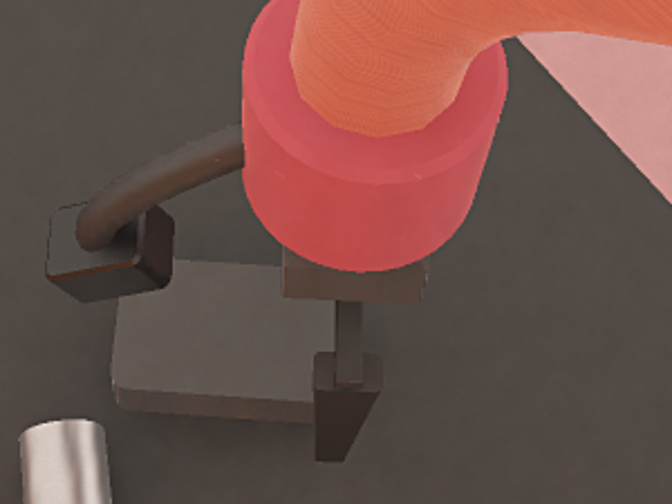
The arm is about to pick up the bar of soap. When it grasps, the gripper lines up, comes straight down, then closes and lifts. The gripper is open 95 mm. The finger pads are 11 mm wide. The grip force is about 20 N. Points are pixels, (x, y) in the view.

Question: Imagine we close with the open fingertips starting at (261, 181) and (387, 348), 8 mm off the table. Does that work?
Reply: No
